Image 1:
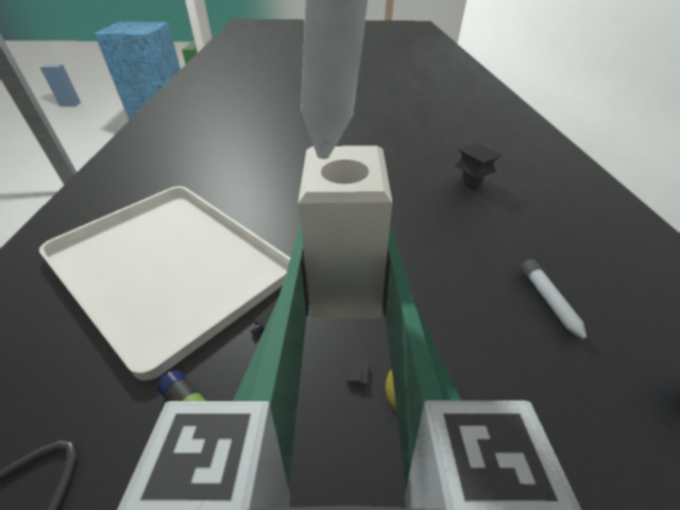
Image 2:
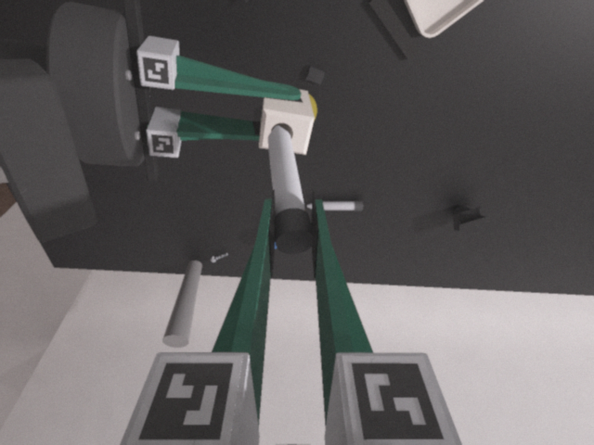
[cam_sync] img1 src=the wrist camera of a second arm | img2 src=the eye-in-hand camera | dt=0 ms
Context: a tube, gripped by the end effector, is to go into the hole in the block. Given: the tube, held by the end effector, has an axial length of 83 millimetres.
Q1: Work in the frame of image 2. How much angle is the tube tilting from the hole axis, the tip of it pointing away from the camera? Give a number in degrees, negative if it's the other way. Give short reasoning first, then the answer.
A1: Tip at (277, 128)
50 mm back along its center line: (286, 186)
If it were straight, that would be at (278, 174)
The difference has a component of 13.6 px further from the camera
At about 1.89 px/mm, that's 13.6 / 1.89 = 7.2 mm
Its rear end leans asin(7.2 / 50) = 8° that way, so its tip points nearer to the camera
Final answer: -8
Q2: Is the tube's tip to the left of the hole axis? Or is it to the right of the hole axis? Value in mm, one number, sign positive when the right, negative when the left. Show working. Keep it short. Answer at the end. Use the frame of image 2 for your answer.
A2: Tip at (277, 128), hole at (281, 133)
Gap along the axis ≈ 6.3 mm
Pushed straight in, it lands at (277, 123)
Its miss has a component of 4.1 px to the left
Scale that way ≈ 1.7 px/mm
Offset = 4.1 / 1.7 = 2.4 mm
Final answer: -2.4
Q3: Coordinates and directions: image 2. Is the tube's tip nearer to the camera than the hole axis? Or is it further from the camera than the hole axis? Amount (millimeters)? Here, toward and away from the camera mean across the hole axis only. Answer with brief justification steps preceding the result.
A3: Image 2: tip at (277, 128), hole at (281, 133)
Image 1: tip at (323, 156), hole at (344, 171)
Let g be the gap along the axis, d the offset away from image 2's camera, and s the offset to the right in image 2
s ≈ -2.4 mm
In image 2 it looks -3.2 mm out along the axis: 0.41 g + 0.91 d + 0.01 s = -3.2
In image 1 it looks 3.7 mm out along the axis: 0.87 g + 0.09 d + 0.49 s = 3.7
Solving: g = 6.3 mm, d = -6.3 mm
Final answer: Nearer, 6.3 mm
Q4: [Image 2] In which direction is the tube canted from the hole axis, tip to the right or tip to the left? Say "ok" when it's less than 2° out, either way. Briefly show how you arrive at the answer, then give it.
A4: Tip at (277, 128)
50 mm back along its center line: (286, 186)
If it were straight, that would be at (278, 174)
The difference has a component of 8.1 px to the right
At about 2.22 px/mm, that's 8.1 / 2.22 = 3.6 mm
Its rear end leans asin(3.6 / 50) = 4° that way, so its tip points to the left
Final answer: Left
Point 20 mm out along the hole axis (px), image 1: (344, 97)
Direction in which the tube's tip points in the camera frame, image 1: [-0.11, 0.79, 0.60]
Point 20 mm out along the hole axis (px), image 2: (282, 149)
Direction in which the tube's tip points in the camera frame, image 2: [-0.12, -0.74, 0.66]
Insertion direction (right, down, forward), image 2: [-0.05, -0.64, 0.76]
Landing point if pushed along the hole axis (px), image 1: (324, 177)
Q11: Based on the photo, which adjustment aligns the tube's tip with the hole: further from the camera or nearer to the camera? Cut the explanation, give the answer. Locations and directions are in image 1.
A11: Further
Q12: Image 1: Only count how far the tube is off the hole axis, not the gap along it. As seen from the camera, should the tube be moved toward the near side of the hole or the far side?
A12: far
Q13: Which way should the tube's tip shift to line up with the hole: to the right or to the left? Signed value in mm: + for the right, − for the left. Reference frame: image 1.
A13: +5.8
